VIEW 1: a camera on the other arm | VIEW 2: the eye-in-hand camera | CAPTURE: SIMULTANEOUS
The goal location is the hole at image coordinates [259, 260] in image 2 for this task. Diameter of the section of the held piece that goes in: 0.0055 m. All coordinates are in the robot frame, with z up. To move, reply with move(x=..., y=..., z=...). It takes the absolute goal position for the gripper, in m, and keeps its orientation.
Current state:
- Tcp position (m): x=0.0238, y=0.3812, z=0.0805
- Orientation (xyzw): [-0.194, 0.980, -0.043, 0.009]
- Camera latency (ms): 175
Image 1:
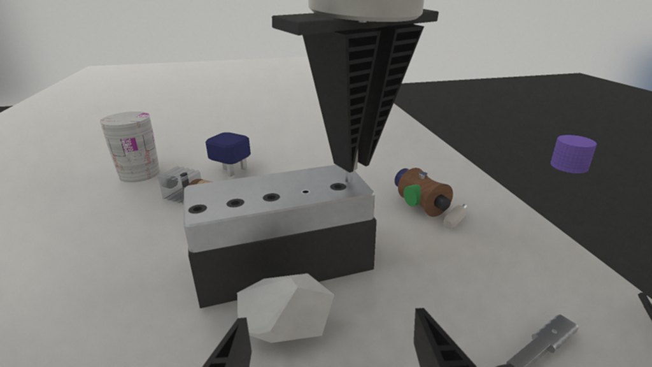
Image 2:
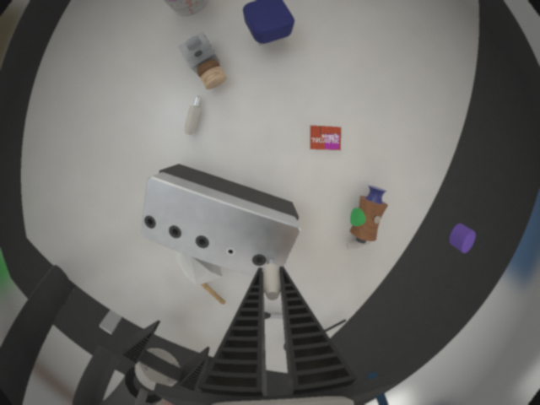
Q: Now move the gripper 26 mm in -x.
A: move(x=-0.0022, y=0.3812, z=0.0805)
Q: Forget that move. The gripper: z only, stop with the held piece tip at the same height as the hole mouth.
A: move(x=0.0238, y=0.3812, z=0.0792)
